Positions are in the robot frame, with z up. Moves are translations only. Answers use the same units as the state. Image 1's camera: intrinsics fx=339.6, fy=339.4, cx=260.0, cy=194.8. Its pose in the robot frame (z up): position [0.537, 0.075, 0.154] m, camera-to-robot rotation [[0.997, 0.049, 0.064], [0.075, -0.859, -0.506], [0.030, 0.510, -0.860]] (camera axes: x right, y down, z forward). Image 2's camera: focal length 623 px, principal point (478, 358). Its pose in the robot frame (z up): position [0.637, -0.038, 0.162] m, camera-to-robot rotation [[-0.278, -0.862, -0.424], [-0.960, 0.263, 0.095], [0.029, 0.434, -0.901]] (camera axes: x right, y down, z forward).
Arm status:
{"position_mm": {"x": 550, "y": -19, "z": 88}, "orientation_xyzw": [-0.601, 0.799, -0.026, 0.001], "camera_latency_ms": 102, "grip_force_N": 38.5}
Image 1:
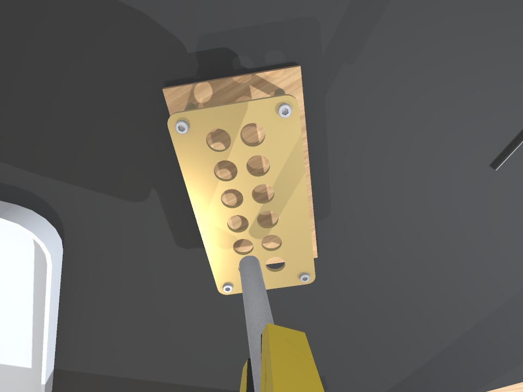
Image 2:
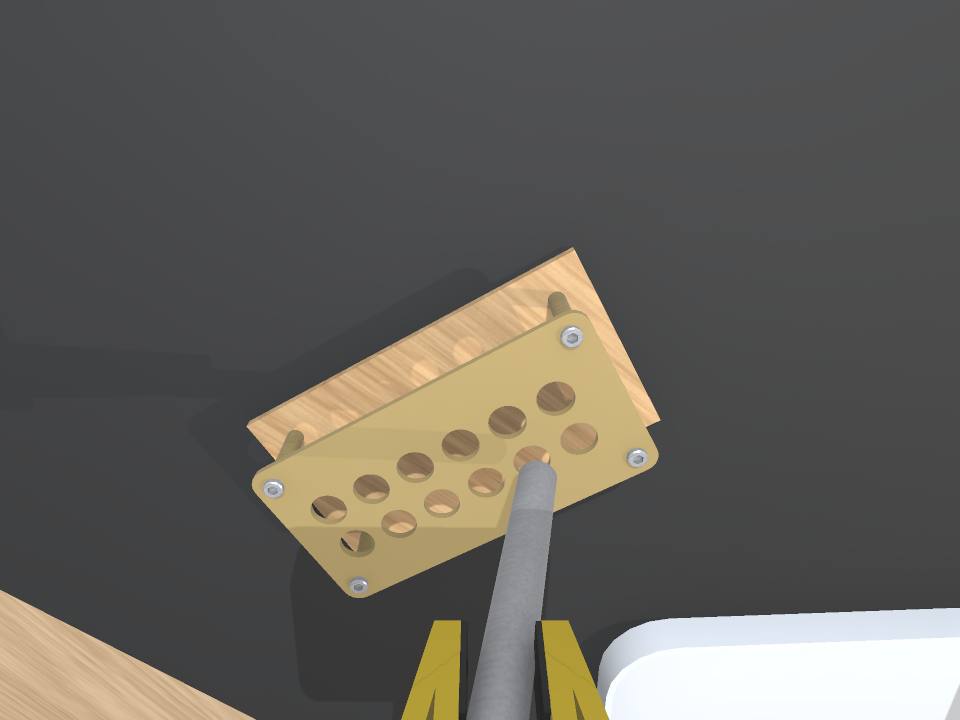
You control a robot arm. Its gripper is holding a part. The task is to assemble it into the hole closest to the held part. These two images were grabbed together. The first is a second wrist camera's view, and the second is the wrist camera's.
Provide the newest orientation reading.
[-0.601, 0.799, -0.026, 0.001]
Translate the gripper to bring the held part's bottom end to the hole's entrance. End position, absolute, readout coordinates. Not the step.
{"x": 547, "y": -18, "z": 77}
